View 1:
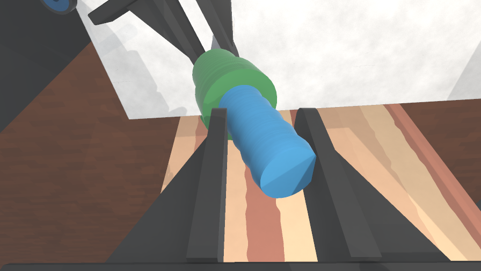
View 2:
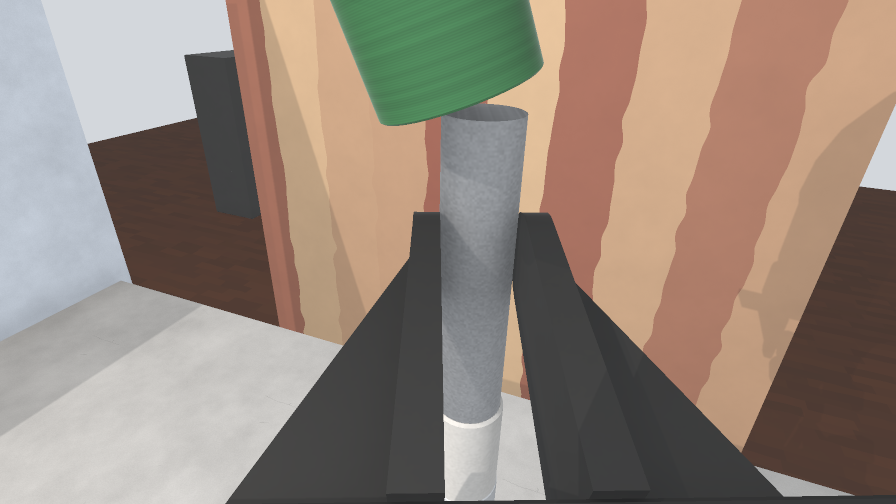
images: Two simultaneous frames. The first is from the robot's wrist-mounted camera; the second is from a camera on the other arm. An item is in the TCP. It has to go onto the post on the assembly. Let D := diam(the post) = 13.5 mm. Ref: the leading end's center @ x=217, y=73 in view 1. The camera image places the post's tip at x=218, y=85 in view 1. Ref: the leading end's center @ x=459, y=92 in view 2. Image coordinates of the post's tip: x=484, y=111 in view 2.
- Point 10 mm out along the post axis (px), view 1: x=217, y=97
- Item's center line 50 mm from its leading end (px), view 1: x=255, y=127
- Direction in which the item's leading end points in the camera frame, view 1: [-0.32, -0.53, 0.79]
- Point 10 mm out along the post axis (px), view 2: x=488, y=41
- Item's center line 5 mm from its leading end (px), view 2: x=447, y=55
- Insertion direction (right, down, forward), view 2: [-0.02, 0.89, 0.46]
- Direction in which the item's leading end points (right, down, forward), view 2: [0.33, 0.84, 0.44]
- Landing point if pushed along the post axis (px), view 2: x=458, y=123
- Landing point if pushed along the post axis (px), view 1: x=217, y=69

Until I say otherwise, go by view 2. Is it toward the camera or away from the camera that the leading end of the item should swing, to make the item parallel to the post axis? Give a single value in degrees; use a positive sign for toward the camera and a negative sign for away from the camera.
1.4

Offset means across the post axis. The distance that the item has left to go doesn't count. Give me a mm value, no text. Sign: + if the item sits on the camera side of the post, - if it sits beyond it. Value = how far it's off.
8.4

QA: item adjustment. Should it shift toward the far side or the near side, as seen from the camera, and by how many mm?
Far side, 8.4 mm
